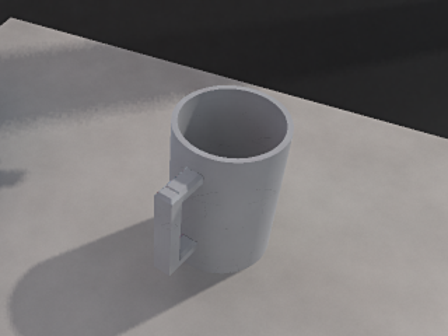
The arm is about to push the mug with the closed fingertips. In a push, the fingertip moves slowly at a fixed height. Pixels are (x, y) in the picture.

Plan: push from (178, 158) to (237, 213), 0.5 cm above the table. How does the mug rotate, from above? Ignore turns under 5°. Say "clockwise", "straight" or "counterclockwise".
clockwise
